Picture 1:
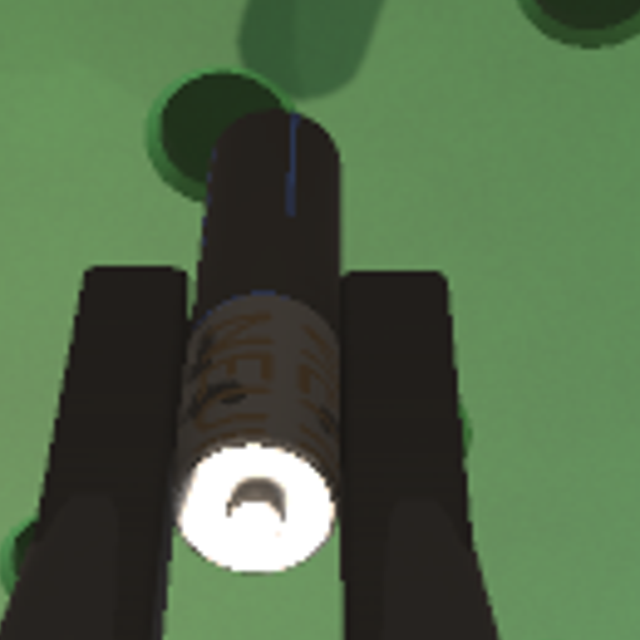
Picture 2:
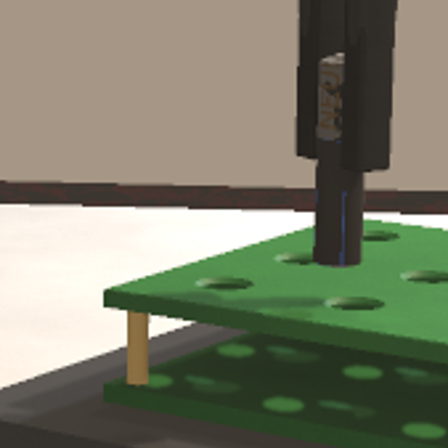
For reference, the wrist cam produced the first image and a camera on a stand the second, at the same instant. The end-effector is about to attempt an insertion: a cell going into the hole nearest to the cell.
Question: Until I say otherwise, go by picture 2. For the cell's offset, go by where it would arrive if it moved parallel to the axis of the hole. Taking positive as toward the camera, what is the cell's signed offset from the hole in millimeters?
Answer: -3 mm
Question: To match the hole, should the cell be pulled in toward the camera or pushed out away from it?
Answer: Pulled in
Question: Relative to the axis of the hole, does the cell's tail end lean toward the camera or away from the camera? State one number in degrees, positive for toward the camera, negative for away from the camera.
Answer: 0
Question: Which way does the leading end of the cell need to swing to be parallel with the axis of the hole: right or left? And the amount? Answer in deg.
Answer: 0°
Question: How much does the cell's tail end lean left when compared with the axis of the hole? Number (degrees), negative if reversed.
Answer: 0
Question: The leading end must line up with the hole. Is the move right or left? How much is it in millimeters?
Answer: Right, 4 mm
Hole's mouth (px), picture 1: (224, 137)
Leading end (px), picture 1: (275, 165)
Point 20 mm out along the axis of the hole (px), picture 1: (212, 262)
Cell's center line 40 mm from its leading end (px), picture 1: (257, 470)
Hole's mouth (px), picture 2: (354, 303)
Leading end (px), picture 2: (337, 262)
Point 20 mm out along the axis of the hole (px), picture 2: (357, 212)
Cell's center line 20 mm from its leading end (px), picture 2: (340, 171)
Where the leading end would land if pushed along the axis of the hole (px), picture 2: (335, 300)
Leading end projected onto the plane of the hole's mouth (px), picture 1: (277, 117)
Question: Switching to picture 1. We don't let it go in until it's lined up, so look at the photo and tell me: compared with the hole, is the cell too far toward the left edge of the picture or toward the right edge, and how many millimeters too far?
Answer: Toward the right edge, 4 mm
